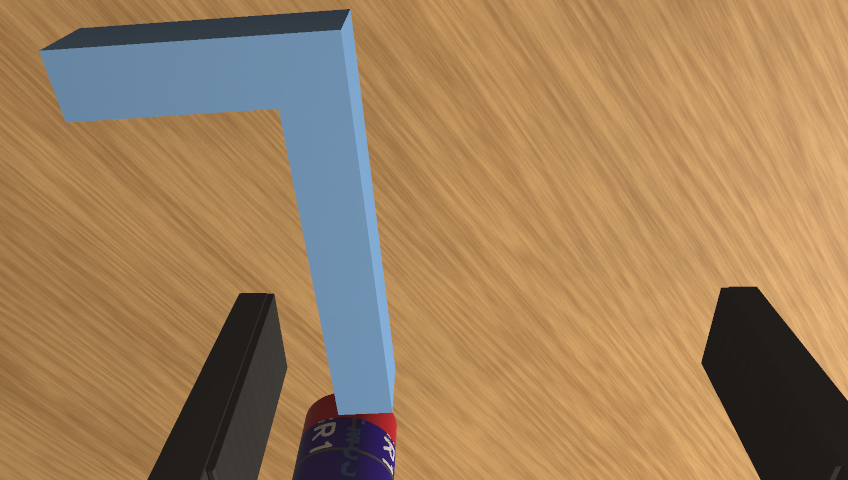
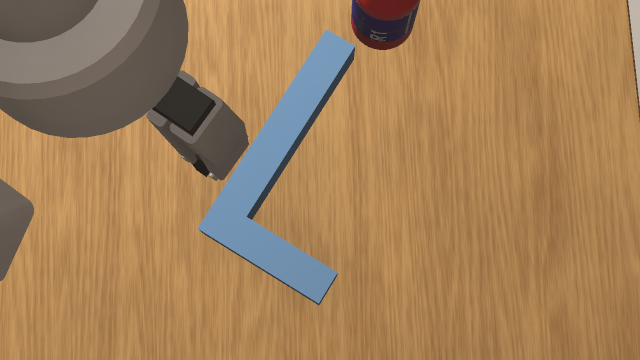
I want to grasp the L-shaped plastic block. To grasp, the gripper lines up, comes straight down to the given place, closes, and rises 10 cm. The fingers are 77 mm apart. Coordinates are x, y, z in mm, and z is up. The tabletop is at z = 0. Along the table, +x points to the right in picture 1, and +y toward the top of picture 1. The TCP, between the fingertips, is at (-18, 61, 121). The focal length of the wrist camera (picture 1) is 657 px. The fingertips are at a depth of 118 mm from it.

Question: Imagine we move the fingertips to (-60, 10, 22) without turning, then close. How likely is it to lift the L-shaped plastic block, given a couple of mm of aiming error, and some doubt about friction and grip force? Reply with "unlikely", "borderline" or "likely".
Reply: likely

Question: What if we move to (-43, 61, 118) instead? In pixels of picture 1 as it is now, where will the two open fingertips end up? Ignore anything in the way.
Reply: (148, 319) and (565, 314)
